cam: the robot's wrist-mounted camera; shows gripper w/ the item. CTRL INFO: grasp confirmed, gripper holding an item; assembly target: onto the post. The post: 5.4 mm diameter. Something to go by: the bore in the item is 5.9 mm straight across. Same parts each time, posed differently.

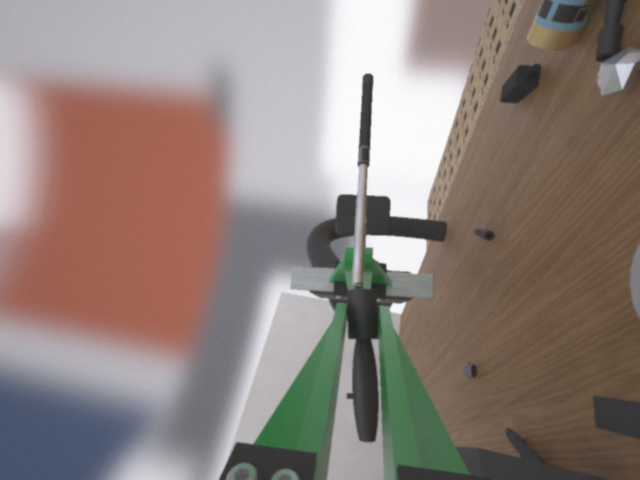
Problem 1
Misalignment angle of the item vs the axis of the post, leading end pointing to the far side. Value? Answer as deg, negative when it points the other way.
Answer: -4
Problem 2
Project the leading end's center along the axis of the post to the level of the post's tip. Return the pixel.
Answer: [361, 285]
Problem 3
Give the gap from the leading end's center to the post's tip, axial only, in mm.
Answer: 2.6 mm

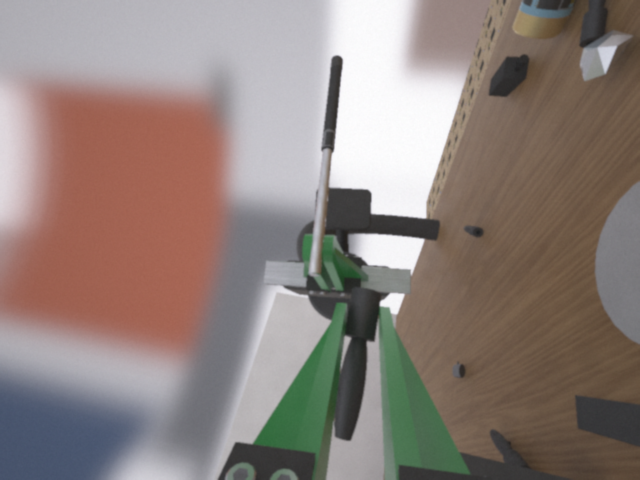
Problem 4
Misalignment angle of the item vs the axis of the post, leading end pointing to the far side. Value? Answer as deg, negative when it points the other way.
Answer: -1
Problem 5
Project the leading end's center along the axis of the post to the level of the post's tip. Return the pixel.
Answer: [367, 287]
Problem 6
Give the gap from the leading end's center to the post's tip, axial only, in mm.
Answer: 2.2 mm

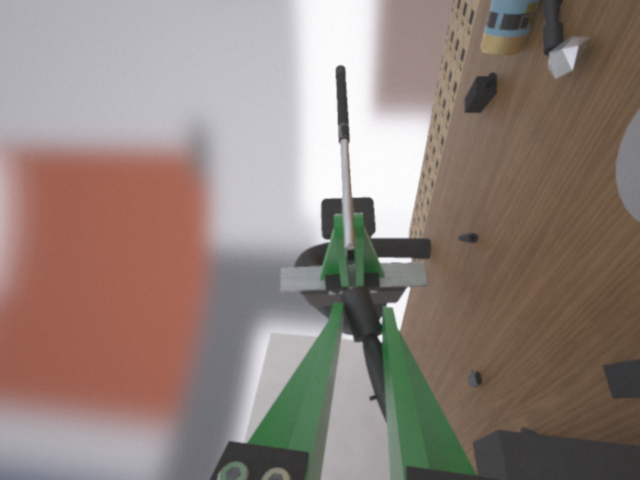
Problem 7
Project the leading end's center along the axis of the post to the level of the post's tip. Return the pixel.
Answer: [352, 263]
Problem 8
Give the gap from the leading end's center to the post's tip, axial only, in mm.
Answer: 15.9 mm

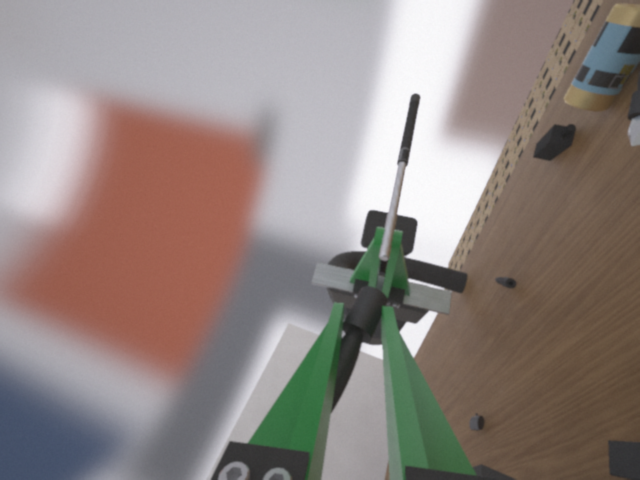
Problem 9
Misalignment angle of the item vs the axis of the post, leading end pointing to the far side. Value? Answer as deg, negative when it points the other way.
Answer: 11
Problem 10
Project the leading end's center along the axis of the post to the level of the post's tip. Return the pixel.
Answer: [381, 257]
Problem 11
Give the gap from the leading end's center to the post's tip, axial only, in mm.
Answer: 21.7 mm

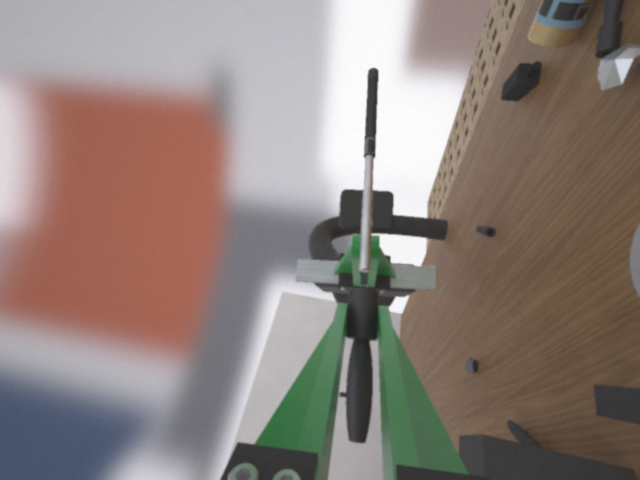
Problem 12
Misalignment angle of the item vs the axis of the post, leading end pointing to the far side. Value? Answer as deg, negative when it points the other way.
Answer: 0
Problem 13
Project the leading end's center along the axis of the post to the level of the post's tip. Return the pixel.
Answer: [364, 271]
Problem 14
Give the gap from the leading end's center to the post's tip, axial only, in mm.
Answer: 10.3 mm

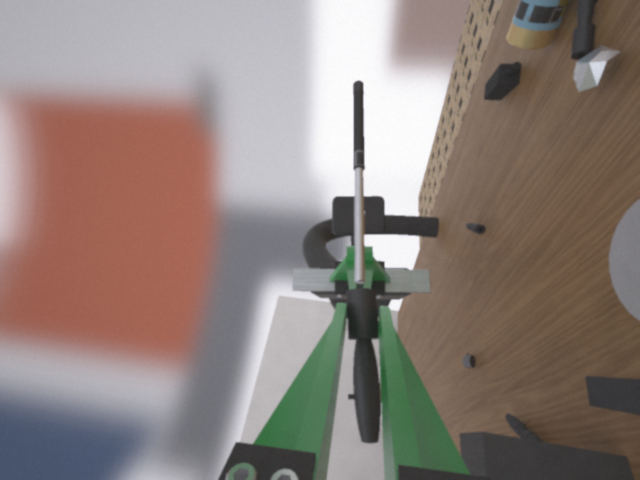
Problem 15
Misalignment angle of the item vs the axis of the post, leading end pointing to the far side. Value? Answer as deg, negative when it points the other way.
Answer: -1
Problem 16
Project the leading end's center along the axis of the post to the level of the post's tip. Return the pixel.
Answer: [360, 278]
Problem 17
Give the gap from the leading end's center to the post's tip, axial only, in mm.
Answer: 6.1 mm

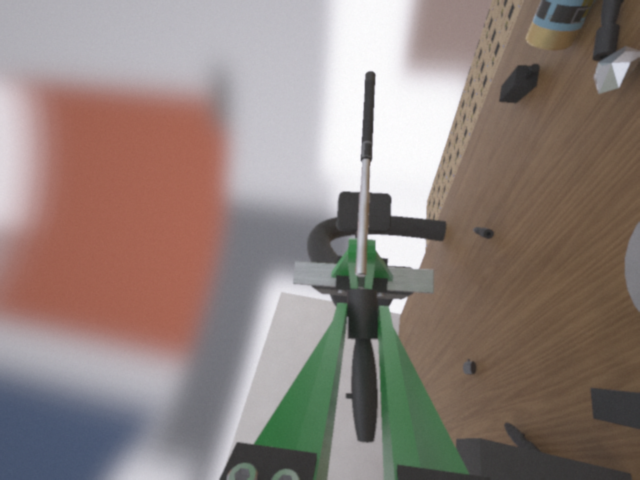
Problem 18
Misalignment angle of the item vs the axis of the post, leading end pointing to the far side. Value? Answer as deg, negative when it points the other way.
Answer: -3
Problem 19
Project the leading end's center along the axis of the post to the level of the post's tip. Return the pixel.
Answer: [362, 275]
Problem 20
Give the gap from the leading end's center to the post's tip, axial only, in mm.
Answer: 8.1 mm

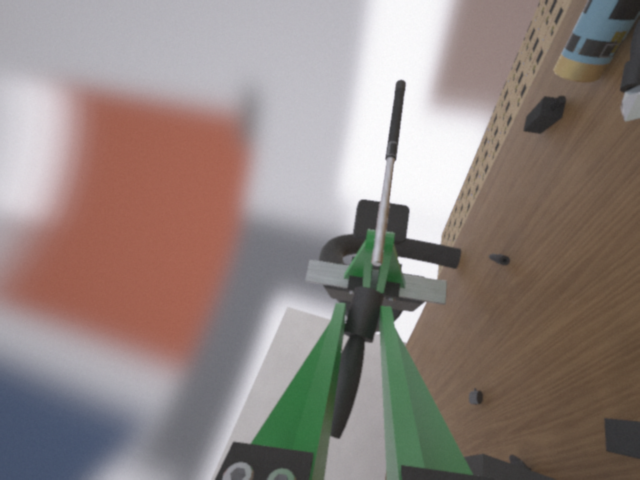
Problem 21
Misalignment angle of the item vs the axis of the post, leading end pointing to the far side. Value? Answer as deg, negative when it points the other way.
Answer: 0
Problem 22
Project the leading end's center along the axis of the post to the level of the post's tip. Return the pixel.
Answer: [373, 263]
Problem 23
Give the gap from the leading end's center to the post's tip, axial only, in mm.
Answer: 15.4 mm
